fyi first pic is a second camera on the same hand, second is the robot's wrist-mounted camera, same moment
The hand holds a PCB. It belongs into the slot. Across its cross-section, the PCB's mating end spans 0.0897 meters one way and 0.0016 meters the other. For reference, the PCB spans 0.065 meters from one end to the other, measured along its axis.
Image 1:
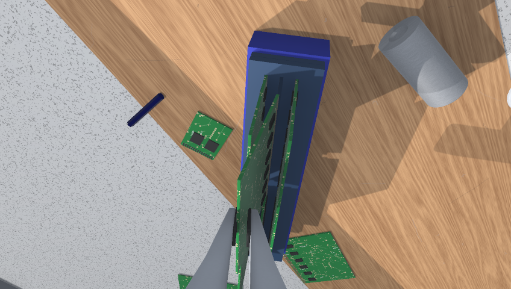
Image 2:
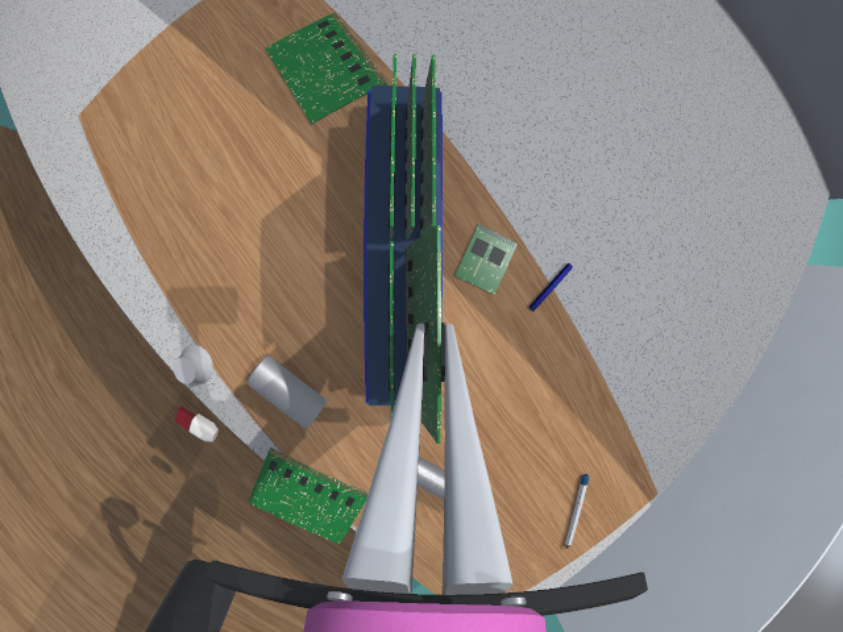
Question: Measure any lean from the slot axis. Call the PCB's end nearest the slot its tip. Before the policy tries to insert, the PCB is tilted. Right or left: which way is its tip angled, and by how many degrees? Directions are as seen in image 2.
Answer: Left, 8 degrees

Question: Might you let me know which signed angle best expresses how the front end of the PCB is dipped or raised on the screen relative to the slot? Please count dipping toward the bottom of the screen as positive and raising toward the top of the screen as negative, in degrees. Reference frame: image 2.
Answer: +5°

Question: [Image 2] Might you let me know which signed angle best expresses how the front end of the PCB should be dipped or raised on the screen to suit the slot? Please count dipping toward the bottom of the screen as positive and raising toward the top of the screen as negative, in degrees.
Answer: -5°

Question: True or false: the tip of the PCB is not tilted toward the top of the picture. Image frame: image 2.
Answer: True
